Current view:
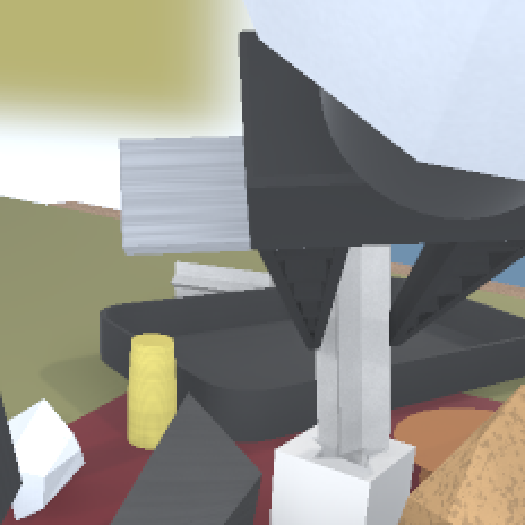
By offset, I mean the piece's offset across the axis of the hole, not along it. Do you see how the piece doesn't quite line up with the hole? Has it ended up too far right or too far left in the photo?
It's ended up too far right.

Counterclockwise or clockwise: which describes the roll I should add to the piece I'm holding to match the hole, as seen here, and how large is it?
Clockwise, 23°.

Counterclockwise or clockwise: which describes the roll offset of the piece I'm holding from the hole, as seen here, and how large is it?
Counterclockwise, 23°.

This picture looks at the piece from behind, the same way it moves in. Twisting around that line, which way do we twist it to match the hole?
Clockwise.

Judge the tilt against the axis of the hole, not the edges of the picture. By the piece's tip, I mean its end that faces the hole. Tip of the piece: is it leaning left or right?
Right.

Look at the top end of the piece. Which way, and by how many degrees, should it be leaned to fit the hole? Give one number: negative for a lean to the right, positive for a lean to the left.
-7°

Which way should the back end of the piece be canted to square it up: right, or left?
It should be canted right.

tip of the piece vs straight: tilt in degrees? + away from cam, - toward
-3°

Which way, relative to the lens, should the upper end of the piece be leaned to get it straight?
Toward the lens
